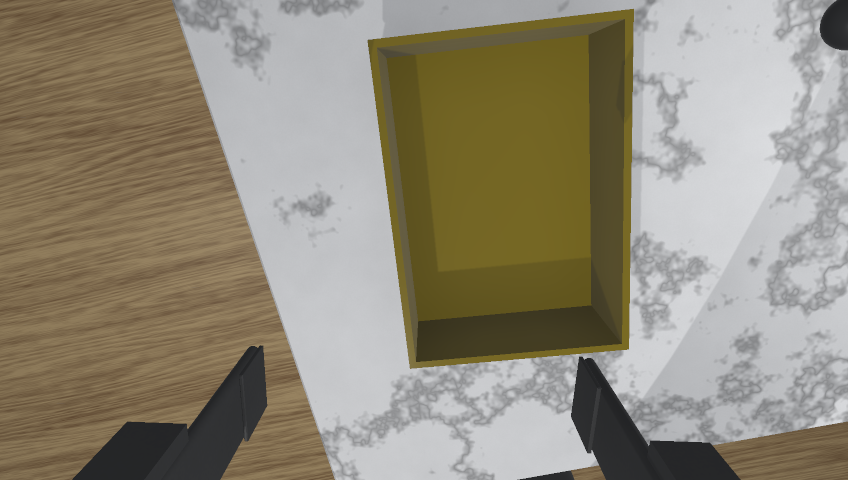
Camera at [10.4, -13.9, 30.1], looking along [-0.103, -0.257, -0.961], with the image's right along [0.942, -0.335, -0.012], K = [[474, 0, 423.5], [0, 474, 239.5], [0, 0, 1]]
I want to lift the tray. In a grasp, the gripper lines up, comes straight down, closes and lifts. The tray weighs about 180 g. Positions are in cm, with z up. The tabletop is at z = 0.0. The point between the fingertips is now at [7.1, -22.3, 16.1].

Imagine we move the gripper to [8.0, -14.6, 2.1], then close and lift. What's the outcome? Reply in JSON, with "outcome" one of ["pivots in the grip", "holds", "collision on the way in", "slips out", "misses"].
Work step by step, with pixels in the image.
Open fingertips: [304, 126] and [484, 133]
Their height above the table: 2.1 cm
Way in: clear.
The fingers overlap it by 3.5 cm from their tips.
Width at the pads: 0.6 cm
Once gripped, the pads press on it head-on.
Weight: about 180 g
Center of mass: [499, 195], 7.6 cm horizontally from the middle of where it's gripped
The pads can hold that.
Answer: {"outcome": "holds"}

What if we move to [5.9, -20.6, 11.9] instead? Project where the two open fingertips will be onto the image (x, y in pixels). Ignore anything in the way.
[256, 295] and [507, 304]

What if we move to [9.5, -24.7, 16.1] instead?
[357, 412] and [660, 423]

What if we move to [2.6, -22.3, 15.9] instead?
[150, 411] and [447, 421]

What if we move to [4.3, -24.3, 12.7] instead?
[252, 390] and [498, 398]

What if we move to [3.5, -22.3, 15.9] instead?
[172, 403] and [472, 414]

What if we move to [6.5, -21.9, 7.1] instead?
[310, 275] and [511, 282]
